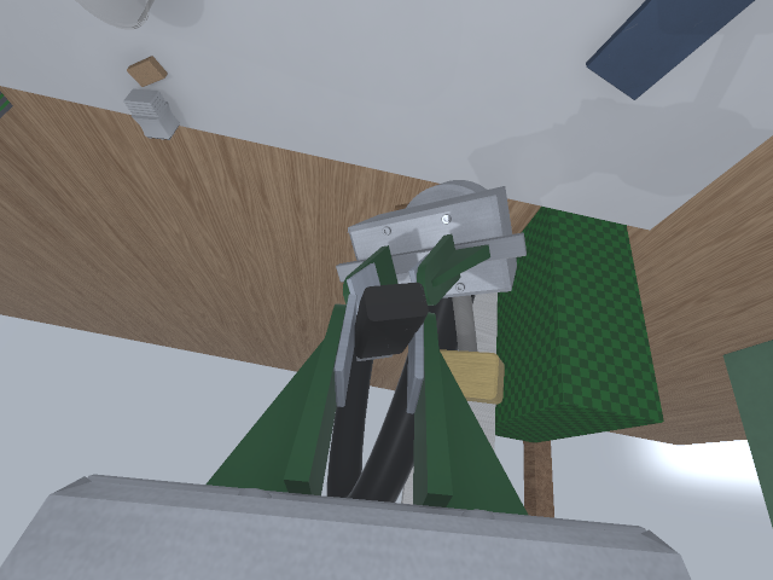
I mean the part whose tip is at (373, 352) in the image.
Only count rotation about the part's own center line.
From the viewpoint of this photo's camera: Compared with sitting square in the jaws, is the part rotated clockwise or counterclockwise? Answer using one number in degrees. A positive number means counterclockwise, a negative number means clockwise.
15
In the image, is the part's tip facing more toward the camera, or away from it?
away
